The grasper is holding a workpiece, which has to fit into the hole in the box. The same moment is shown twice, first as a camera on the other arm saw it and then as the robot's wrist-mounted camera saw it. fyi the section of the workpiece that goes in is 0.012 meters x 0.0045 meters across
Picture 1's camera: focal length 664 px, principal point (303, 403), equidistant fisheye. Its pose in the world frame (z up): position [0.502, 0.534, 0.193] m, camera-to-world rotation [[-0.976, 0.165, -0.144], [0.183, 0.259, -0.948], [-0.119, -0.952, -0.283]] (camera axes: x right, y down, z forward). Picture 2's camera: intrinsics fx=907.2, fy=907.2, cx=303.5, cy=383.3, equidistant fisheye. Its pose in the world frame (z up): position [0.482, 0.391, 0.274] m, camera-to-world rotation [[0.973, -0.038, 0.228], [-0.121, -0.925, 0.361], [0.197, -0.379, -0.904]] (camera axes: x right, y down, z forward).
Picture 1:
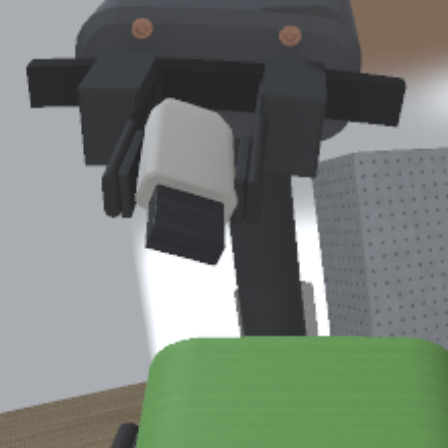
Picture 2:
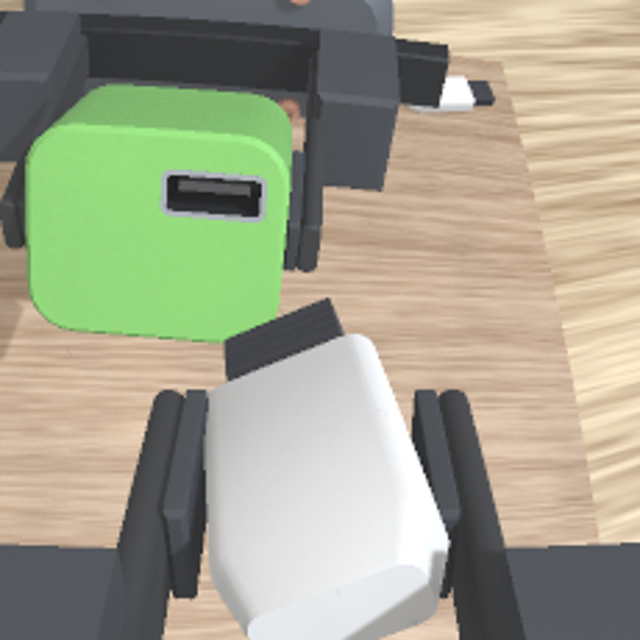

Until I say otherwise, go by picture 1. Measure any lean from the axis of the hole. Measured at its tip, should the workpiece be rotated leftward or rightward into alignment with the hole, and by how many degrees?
Leftward, 6°
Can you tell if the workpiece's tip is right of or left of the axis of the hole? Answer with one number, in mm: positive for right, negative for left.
-9.2
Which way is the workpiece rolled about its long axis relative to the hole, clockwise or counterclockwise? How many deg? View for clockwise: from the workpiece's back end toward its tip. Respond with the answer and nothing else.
counterclockwise, 27°
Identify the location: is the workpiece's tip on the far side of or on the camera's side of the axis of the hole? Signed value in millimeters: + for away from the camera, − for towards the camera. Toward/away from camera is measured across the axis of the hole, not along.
6.8
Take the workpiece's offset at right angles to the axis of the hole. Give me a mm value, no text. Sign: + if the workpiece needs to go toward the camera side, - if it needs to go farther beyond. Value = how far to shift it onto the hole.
6.8
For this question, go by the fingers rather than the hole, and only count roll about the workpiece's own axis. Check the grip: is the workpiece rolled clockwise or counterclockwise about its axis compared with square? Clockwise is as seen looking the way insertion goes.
counterclockwise
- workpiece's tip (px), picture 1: (185, 247)
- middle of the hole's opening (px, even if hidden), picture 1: (236, 379)
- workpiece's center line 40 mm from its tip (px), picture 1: (189, 121)
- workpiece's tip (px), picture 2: (283, 335)
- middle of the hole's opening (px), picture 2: (213, 196)
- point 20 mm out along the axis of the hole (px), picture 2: (197, 249)
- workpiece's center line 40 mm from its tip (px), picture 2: (338, 600)
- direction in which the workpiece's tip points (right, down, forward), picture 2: [-0.11, -0.49, 0.86]
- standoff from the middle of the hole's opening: 29.9 mm
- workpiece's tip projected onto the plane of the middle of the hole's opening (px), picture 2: (288, 236)
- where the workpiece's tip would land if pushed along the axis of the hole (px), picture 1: (157, 403)
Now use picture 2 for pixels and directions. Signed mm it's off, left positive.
-10.7 mm
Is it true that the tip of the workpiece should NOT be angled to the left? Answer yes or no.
yes
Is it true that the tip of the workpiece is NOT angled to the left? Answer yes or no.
no
